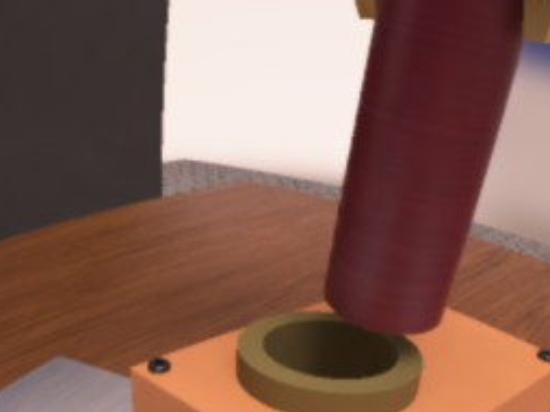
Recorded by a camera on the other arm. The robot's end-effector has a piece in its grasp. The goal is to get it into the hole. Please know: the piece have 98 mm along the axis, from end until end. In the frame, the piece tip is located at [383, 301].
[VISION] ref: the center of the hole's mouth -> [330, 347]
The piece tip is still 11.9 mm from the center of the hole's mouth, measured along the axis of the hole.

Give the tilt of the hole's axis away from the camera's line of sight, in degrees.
65.0
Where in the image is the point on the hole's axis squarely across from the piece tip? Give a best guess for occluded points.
[336, 304]
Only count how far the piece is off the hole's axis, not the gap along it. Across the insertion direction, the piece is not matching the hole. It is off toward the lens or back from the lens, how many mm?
Back from the lens, 7 mm.
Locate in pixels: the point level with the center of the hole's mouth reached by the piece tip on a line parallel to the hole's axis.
[377, 342]
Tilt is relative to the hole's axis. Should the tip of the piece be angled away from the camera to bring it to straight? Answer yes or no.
no
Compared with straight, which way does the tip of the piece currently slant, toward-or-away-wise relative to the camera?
Away from the camera
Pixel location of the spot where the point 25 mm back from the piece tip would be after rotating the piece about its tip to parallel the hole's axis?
[398, 208]
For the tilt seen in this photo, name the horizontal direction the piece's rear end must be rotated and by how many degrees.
Left, 3.8°
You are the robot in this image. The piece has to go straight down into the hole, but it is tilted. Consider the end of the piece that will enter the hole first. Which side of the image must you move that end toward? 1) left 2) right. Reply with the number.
2
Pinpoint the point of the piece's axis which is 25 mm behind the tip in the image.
[404, 214]
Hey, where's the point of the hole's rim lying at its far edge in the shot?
[336, 321]
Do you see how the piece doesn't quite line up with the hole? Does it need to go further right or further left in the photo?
It needs to go further left.
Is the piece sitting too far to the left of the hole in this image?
No
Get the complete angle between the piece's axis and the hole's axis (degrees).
9.3
